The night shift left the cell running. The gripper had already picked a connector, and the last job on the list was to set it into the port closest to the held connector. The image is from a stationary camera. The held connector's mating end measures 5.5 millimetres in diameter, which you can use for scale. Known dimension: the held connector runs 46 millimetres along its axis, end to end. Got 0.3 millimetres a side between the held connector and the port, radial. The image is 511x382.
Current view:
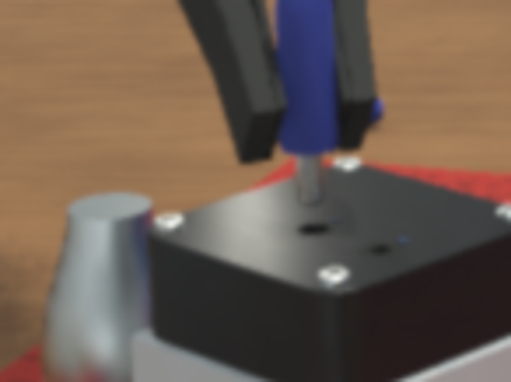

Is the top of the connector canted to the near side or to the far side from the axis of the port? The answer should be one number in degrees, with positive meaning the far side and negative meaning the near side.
0
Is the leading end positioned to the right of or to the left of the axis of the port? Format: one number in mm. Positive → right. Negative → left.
0
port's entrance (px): [313, 229]
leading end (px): [311, 202]
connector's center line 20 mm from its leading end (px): [307, 101]
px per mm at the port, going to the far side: 1.7
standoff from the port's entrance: 5 mm
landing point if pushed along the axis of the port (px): [312, 229]
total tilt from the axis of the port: 0°
